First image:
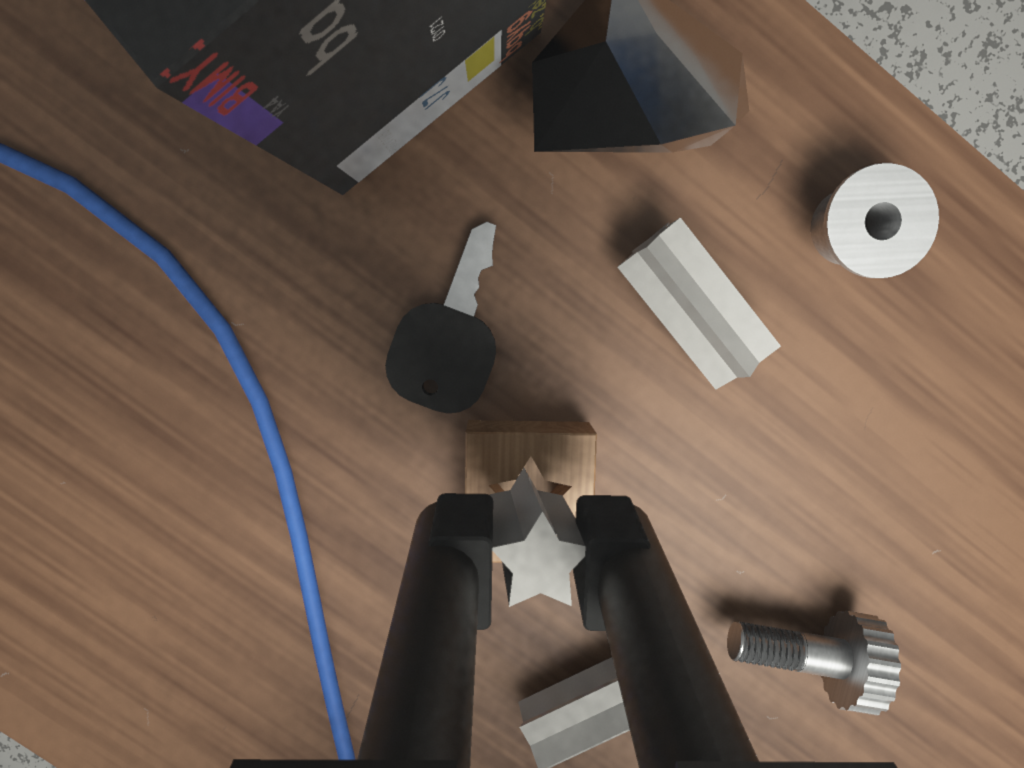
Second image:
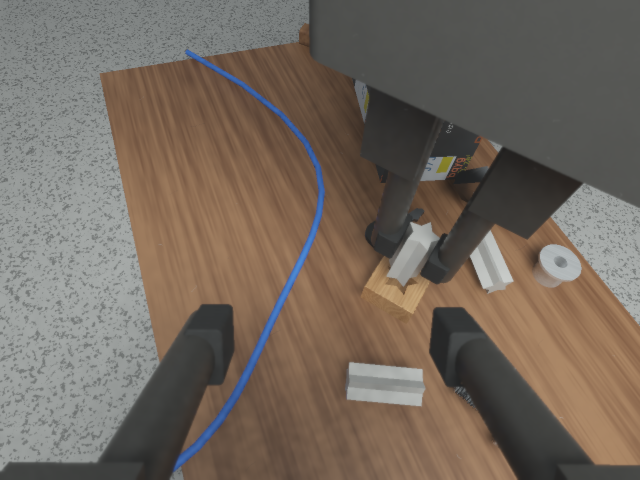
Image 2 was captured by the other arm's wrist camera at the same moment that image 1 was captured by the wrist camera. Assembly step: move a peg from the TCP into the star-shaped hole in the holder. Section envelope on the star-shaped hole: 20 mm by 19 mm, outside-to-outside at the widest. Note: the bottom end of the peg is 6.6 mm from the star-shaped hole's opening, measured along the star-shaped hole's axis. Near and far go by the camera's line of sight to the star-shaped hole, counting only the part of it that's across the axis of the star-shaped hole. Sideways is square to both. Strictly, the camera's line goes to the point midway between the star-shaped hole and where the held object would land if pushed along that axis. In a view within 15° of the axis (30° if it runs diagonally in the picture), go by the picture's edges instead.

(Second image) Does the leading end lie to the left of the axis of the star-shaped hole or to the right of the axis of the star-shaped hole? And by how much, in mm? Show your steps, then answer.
Leading end at (400, 272), star-shaped hole at (400, 278)
Gap along the axis ≈ 6.6 mm
Pushed straight in, it lands at (397, 277)
Its miss has a component of 3.2 px left
Scale that way ≈ 1.74 px/mm
Offset = 3.2 / 1.74 = 1.8 mm
So: Left, 1.8 mm
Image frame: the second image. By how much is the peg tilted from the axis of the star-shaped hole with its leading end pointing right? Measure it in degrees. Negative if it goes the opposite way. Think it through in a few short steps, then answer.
Leading end at (400, 272)
30 mm back along its center line: (418, 243)
If it were straight, that would be at (414, 244)
The difference has a component of 2.9 px right
At about 1.98 px/mm, that's 2.9 / 1.98 = 1.5 mm
Its back end leans asin(1.5 / 30) = 3° that way, so its leading end points left
So: -3
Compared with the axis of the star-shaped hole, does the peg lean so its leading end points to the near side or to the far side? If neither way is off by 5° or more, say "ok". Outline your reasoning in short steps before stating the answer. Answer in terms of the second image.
If it were straight, the peg would be seen about 32° from end-on
It's seen about 35° from end-on
Its back end leans 35 - 32 = 3° to the far side, so its leading end points to the near side
So: ok
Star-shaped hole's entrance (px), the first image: (529, 498)
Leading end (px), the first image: (523, 508)
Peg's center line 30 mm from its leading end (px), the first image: (536, 549)
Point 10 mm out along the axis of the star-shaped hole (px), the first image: (531, 512)
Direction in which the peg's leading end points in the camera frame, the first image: [-0.07, -0.09, 0.99]
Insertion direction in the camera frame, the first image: [-0.02, -0.14, 0.99]
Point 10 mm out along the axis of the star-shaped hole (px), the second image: (404, 270)
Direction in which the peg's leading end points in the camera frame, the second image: [-0.15, 0.55, 0.82]
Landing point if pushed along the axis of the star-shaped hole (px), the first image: (522, 499)
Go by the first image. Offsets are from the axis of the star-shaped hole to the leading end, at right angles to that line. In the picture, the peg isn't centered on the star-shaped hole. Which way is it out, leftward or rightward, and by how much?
Leftward, 1.8 mm
